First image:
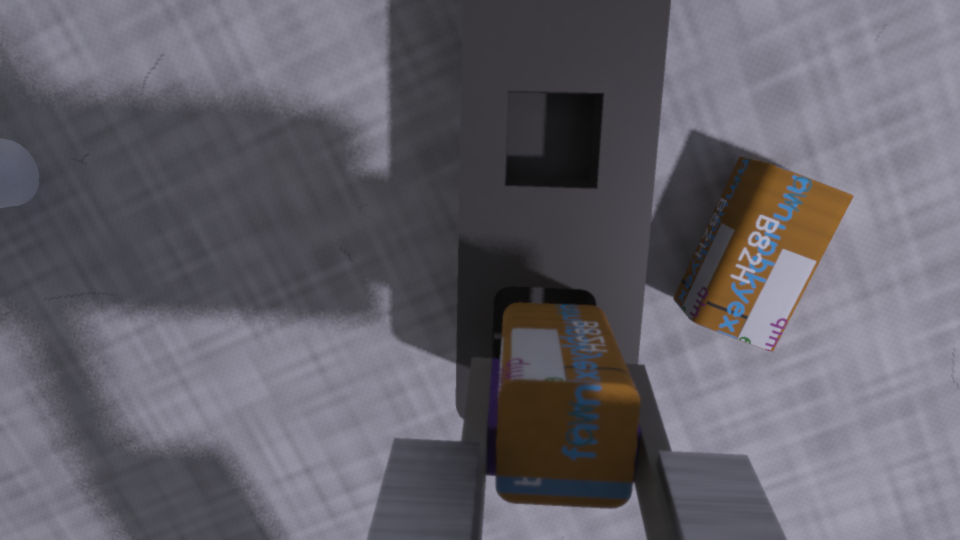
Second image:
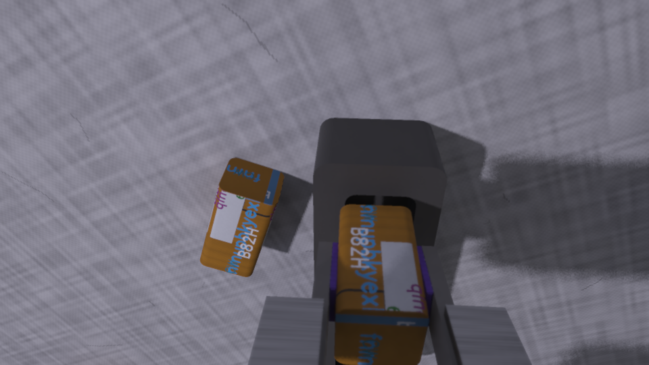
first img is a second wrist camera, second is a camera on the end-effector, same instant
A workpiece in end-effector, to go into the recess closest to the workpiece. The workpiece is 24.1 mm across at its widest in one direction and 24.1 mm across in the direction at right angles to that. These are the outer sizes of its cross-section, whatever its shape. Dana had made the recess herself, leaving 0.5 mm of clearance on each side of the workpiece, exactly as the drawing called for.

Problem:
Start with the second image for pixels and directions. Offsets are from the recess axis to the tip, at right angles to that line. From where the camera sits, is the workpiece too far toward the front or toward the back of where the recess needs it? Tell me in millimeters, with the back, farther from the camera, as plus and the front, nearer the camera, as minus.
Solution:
-1.6 mm
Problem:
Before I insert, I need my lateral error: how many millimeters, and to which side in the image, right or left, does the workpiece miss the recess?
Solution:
1.9 mm, left
